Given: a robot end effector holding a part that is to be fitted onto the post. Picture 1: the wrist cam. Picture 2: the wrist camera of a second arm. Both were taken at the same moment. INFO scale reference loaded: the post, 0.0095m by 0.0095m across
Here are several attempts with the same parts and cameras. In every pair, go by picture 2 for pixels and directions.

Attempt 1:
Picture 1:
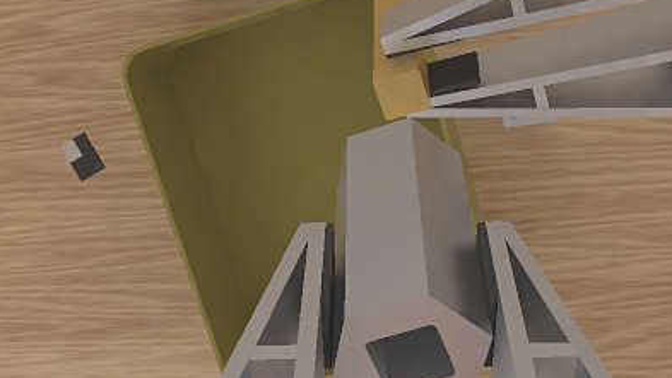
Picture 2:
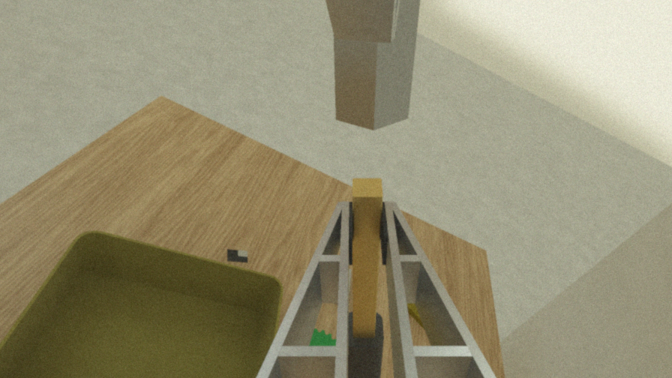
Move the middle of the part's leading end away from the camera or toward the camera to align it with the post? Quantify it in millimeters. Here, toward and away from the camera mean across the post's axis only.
toward, 1.3 mm
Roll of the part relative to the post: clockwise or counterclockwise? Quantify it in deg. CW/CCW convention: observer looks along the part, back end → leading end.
counterclockwise, 2 deg
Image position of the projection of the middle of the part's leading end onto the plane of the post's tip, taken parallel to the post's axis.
(368, 184)

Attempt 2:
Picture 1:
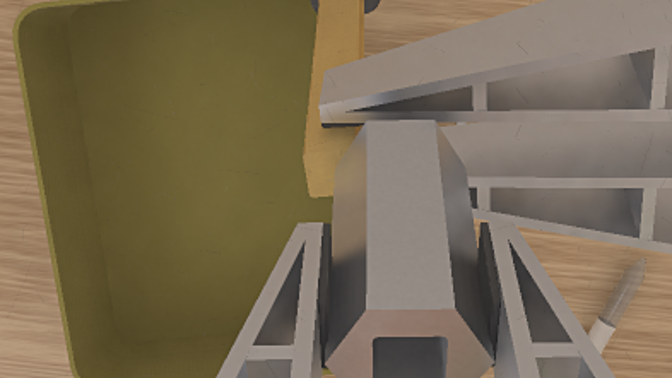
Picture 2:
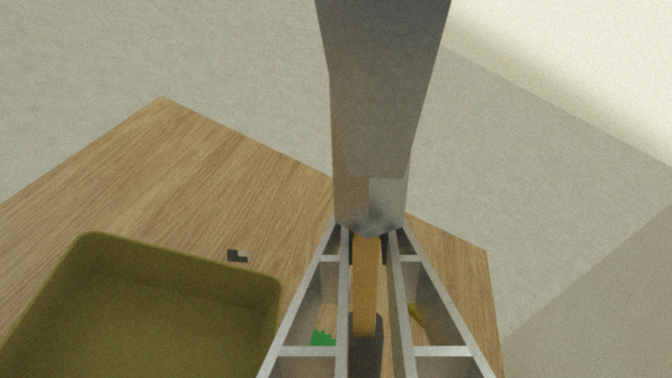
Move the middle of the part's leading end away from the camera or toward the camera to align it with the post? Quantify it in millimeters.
away, 11.7 mm
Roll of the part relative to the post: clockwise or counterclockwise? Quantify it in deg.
clockwise, 5 deg
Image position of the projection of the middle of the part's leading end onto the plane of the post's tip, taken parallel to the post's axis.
(369, 212)
